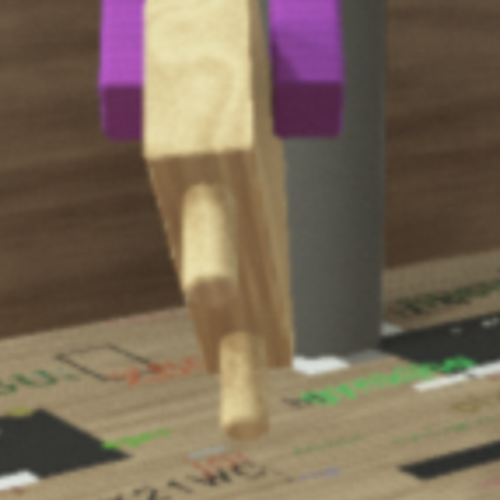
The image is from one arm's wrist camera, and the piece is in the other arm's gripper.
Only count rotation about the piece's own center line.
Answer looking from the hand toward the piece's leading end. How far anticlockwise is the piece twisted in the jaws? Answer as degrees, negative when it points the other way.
-8

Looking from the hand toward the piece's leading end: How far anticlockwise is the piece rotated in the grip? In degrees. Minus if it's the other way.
-8

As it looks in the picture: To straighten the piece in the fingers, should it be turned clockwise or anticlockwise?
Clockwise

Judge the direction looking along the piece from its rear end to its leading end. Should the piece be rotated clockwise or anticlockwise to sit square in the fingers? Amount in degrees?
Anticlockwise, 8 deg
